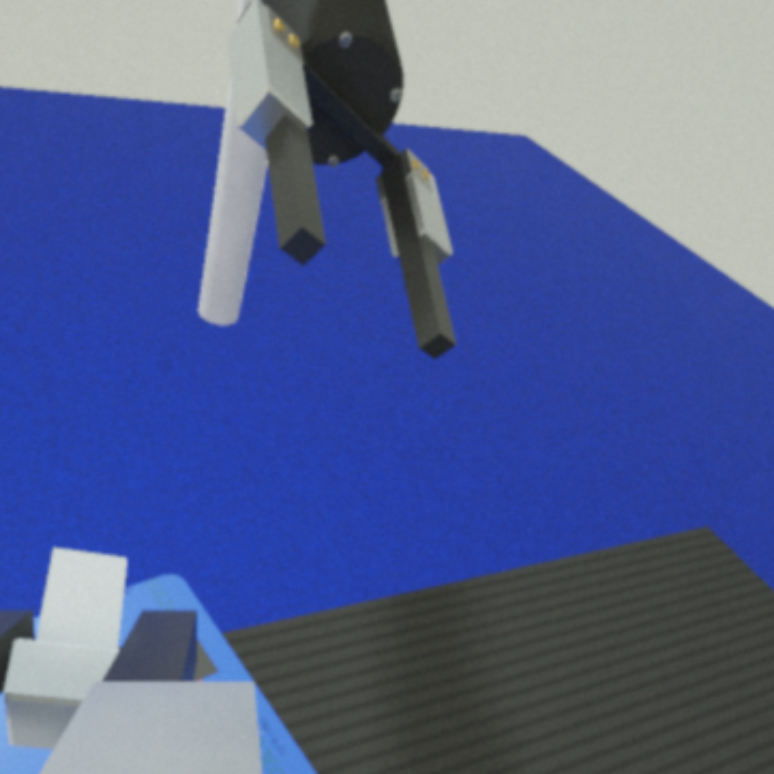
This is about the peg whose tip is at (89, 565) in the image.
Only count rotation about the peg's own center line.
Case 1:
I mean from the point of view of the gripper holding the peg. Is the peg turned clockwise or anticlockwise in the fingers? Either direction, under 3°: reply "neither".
clockwise

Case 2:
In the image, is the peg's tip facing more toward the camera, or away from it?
away
